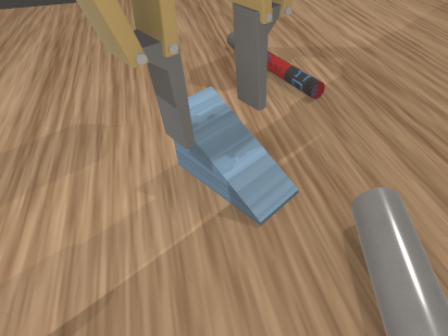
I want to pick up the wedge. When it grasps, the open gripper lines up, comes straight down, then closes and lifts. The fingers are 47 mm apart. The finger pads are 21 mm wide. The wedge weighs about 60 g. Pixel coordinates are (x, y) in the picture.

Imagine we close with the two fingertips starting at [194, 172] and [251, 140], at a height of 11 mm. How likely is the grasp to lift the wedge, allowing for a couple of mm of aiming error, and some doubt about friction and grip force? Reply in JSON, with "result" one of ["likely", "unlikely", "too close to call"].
{"result": "likely"}
